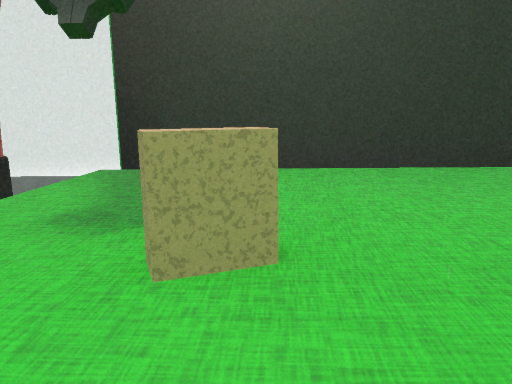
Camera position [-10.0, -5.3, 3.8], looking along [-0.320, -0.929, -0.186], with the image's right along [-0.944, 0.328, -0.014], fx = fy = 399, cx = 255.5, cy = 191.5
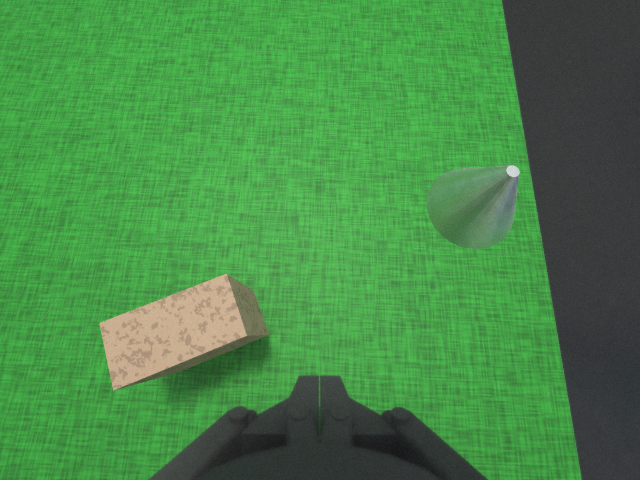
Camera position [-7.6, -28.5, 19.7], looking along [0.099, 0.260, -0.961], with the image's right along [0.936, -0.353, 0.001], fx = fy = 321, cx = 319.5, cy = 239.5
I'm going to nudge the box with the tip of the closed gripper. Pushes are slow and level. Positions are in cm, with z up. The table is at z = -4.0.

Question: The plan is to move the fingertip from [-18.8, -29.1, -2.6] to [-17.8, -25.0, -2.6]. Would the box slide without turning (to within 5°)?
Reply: No.
